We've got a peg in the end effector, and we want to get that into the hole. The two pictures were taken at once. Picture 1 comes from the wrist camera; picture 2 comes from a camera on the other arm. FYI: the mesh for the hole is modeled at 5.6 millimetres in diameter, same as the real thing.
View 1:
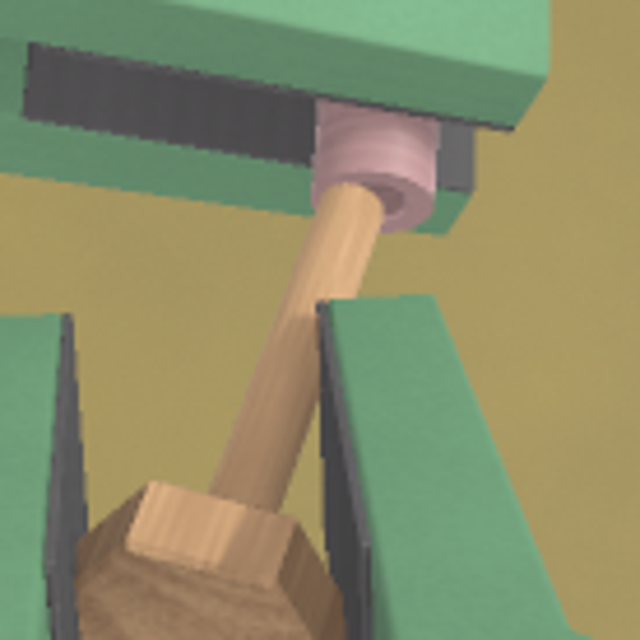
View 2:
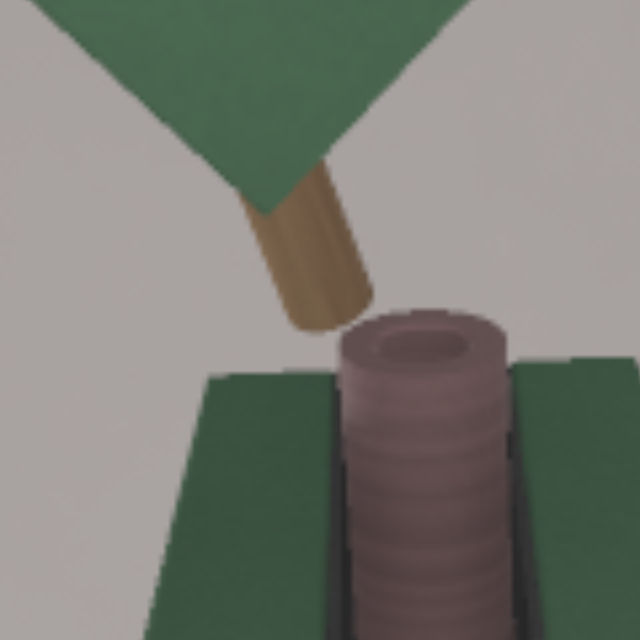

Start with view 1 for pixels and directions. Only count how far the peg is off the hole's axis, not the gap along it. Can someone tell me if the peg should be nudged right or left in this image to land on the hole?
It should be nudged right.
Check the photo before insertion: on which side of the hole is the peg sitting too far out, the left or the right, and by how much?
The left, 1.6 mm
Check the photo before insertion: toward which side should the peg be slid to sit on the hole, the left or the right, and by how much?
The right, 1.6 mm
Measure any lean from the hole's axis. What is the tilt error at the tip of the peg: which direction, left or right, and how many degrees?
Right, 11°
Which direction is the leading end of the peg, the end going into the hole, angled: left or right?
right
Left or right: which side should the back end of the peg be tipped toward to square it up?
Right
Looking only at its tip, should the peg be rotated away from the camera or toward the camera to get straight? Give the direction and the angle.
Toward the camera, 18°
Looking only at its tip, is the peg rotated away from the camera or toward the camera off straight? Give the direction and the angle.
Away from the camera, 18°
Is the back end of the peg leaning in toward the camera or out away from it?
toward
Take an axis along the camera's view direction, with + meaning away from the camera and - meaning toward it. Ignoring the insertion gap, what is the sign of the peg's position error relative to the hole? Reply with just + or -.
-
